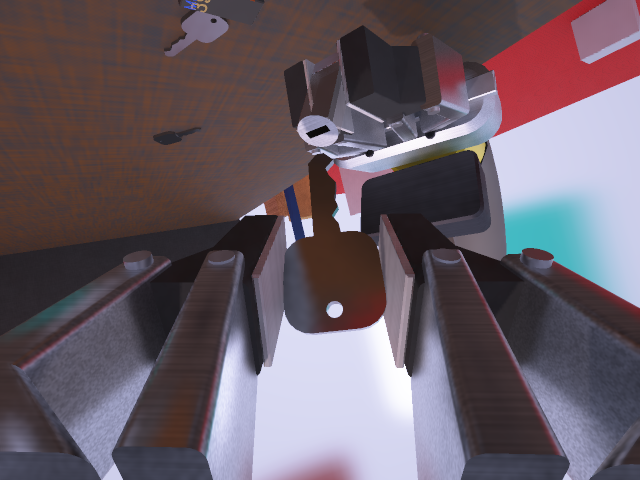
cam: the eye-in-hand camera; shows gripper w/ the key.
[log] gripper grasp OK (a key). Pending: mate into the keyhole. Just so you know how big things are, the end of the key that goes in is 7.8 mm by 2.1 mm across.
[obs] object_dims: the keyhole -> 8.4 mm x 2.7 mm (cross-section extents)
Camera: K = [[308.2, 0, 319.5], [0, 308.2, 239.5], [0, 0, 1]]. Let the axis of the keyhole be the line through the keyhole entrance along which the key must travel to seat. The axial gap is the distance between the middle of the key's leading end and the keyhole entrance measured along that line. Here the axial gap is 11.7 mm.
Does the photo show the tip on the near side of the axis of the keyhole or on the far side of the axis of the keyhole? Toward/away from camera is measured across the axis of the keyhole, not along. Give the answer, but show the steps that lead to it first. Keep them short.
Tip at x=320, y=155, keyhole at x=317, y=131
Gap along the axis ≈ 11.7 mm
Pushed straight in, it lands at x=326, y=128
Its miss has a component of 5.9 px to the near side
Scale that way ≈ 2.26 px/mm
Offset = 5.9 / 2.26 = 2.6 mm
Final answer: Near side
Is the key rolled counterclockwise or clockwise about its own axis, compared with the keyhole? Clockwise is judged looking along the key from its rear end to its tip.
Clockwise
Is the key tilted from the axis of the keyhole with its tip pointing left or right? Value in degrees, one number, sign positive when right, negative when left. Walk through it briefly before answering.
Tip at x=320, y=155
50 mm back along its center line: x=336, y=320
If it were straight, that would be at x=283, y=316
The difference has a component of 52.1 px right
At about 4.14 px/mm, that's 52.1 / 4.14 = 12.6 mm
Its rear end leans asin(12.6 / 50) = 15° that way, so its tip points left
Final answer: -15
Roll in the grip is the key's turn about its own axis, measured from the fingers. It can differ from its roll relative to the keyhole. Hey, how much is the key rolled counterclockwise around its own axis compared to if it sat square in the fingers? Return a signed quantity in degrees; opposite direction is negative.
+8
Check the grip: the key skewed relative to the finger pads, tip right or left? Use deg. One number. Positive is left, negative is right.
+5
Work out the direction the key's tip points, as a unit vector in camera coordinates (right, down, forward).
[-0.08, -0.91, 0.41]
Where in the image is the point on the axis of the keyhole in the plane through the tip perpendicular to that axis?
x=311, y=159
